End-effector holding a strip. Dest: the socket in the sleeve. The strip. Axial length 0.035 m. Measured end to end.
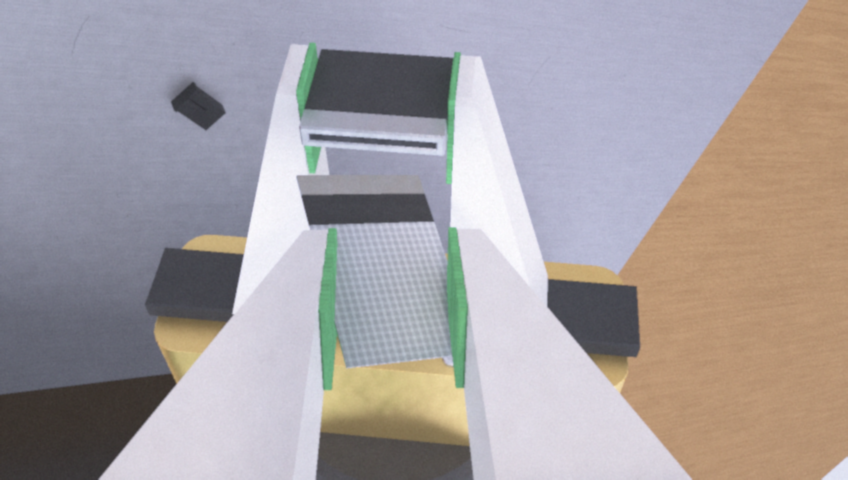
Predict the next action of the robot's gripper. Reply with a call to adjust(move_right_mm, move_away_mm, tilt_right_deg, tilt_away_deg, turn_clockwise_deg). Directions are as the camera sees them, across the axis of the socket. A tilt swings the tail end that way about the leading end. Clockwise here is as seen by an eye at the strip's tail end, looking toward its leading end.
adjust(1.0, 5.3, -24, -7, -22)

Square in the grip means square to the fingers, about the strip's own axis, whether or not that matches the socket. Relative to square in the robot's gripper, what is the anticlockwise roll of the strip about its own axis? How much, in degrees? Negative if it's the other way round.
-22
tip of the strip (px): (359, 175)
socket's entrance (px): (371, 142)
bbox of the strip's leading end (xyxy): [298, 174, 416, 176]
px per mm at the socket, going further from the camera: 3.8
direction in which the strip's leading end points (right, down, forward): [-0.28, -0.84, 0.46]
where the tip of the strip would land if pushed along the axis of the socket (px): (370, 121)
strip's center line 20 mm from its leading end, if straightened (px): (340, 266)
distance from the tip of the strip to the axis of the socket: 5 mm
